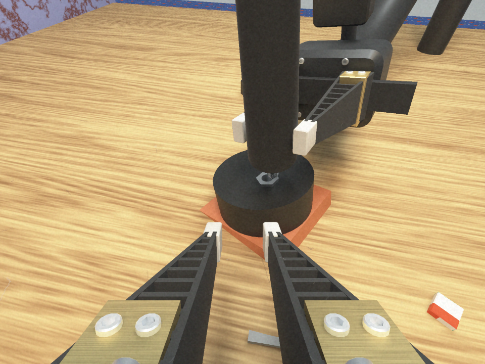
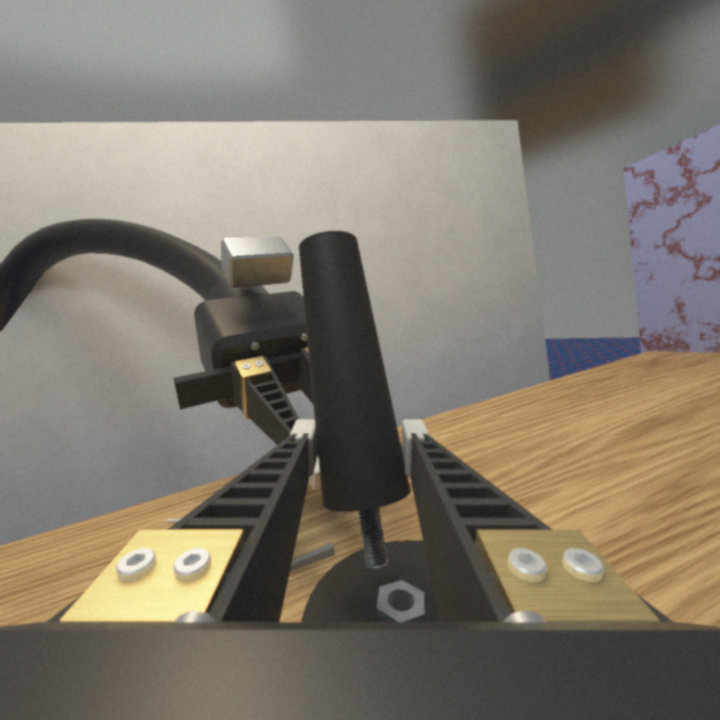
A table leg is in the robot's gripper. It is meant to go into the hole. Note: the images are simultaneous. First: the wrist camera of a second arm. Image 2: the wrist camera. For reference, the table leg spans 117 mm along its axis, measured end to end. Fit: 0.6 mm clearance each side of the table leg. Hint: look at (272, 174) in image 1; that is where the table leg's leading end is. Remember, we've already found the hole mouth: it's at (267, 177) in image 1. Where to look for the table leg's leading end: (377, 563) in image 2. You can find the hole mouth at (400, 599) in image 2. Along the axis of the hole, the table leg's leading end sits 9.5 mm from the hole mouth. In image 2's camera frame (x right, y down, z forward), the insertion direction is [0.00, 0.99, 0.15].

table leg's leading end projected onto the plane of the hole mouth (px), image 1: (273, 184)

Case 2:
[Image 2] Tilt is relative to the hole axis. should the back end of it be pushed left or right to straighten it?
right

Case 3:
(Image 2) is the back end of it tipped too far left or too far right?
left
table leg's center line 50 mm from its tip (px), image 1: (271, 122)

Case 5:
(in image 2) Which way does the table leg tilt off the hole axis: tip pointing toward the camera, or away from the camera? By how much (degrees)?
toward, 14°

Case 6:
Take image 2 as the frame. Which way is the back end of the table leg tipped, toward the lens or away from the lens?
Away from the lens
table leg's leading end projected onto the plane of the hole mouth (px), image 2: (376, 587)
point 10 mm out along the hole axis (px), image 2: (401, 573)
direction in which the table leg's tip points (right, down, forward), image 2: [0.15, 0.98, -0.10]

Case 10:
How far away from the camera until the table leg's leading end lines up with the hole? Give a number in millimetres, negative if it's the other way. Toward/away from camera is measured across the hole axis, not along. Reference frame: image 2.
-4.5

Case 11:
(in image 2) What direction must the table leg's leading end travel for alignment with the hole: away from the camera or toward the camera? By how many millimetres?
toward, 4.5 mm
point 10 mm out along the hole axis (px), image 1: (266, 167)
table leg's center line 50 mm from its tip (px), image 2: (355, 420)

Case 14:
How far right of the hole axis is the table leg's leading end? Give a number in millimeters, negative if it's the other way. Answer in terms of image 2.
-8.3
